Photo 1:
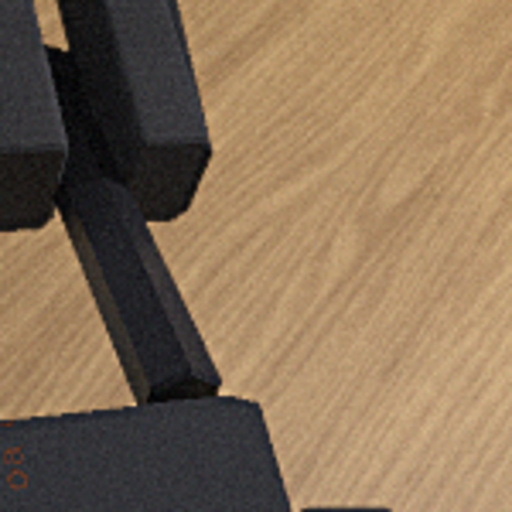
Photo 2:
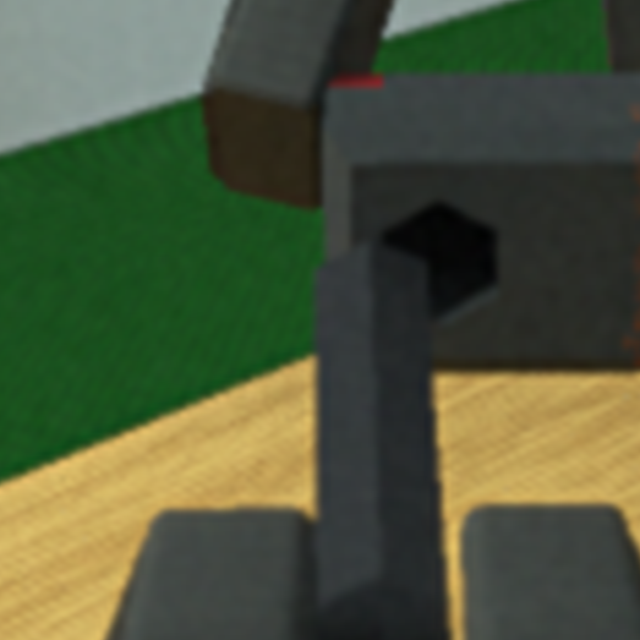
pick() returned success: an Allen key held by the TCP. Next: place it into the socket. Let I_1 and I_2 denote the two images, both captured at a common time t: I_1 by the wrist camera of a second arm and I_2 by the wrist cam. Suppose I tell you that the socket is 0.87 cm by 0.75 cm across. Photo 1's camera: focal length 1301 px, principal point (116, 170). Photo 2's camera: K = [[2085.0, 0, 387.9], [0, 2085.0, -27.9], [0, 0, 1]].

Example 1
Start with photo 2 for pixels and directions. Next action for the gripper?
Swing the Allen key's tail end 18° nearer to the camera, pivoting on its leading end. Roll it 3° clockwise, as seen from its tail end. Shift the Allen key 4.3 mm to the right. Then guide it straight in.
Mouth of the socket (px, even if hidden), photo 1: (146, 438)
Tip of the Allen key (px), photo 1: (184, 403)
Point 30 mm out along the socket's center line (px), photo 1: (78, 160)
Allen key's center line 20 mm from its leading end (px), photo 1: (120, 259)
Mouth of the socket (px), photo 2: (439, 263)
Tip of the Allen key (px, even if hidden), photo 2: (372, 286)
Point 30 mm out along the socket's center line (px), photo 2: (457, 462)
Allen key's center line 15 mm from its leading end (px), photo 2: (378, 448)
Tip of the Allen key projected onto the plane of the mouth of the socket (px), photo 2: (372, 270)
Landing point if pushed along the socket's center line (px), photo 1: (192, 434)

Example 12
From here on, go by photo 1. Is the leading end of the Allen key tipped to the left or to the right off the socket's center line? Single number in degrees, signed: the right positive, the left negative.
7

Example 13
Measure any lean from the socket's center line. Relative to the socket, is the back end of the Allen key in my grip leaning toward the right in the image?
No
